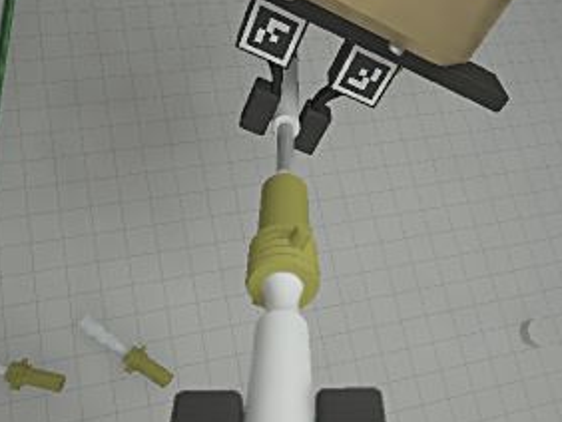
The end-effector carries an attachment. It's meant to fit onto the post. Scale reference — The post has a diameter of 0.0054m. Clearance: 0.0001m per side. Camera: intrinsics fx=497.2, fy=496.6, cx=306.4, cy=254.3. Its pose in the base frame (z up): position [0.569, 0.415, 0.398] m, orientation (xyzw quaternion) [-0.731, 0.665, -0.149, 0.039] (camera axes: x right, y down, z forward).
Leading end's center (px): x=284, y=192
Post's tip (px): x=284, y=177
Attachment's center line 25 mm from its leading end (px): x=283, y=258
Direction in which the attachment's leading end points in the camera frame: [-0.02, -0.61, 0.79]
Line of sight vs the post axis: 35 degrees
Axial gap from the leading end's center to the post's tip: 25.2 mm
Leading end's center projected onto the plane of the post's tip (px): x=285, y=136
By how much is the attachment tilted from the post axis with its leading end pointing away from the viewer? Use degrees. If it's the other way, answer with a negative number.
6
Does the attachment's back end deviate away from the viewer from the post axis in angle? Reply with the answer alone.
No
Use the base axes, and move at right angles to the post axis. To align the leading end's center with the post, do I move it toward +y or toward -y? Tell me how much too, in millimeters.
-y, 1.8 mm
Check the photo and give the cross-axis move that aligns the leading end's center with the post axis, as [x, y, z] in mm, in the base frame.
[-6.7, -1.8, -11.3]
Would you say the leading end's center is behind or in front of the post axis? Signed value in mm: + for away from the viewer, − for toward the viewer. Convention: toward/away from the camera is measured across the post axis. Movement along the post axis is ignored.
-13.2
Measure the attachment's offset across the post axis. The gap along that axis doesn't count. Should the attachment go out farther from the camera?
Yes
